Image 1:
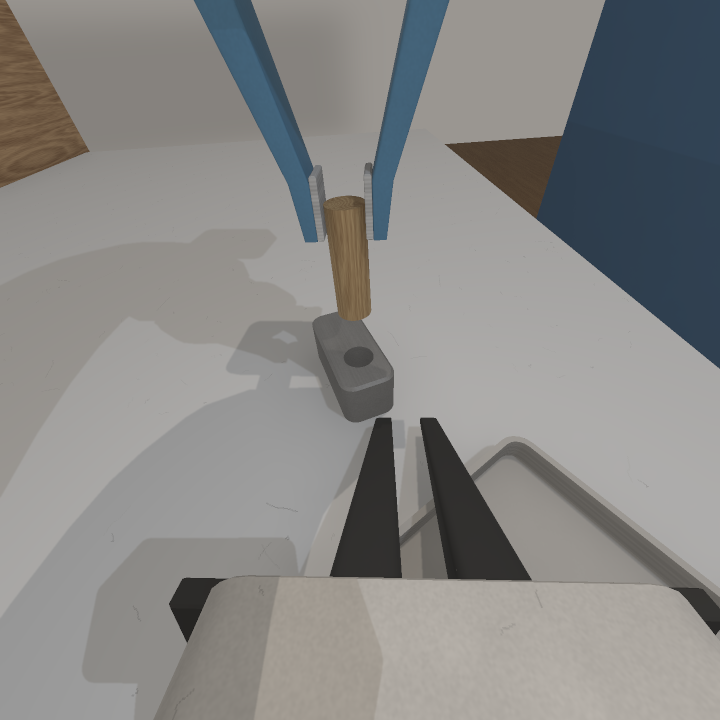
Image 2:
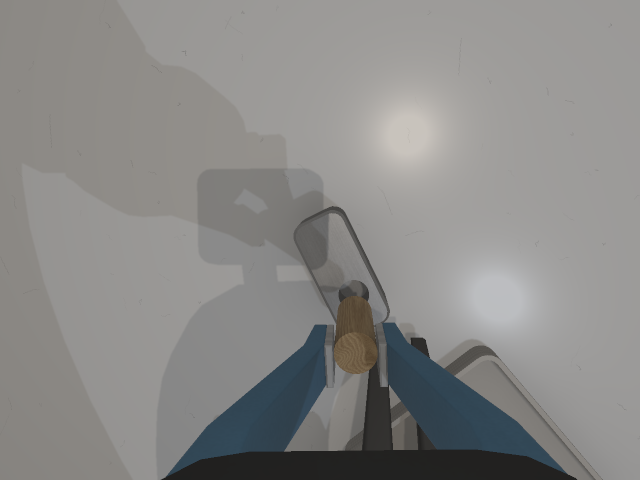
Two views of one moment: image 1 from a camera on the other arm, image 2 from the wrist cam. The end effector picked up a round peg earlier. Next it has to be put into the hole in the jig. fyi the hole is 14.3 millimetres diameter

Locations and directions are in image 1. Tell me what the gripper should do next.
It's lined up and straight, so push it straight in.
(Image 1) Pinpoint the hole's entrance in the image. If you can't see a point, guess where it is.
[358, 356]
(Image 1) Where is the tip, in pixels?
[354, 310]
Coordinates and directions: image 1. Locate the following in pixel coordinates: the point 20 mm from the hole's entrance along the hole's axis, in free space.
[355, 323]
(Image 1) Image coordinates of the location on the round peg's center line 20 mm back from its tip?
[350, 266]
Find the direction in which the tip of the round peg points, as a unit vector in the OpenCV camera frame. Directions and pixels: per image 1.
[0.05, 0.72, 0.69]
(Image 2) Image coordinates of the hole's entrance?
[353, 294]
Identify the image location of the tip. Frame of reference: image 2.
[354, 312]
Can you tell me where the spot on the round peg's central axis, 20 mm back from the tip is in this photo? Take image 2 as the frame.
[355, 329]
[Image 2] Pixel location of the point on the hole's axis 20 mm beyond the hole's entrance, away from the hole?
[354, 307]
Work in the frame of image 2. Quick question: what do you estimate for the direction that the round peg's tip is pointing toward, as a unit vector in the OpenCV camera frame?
[0.07, -0.15, 0.99]
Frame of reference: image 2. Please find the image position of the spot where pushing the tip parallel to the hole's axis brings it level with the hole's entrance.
[353, 294]
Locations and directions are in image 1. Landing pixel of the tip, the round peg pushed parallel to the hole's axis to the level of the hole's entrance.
[358, 356]
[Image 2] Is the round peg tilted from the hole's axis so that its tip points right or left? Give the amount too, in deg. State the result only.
0°
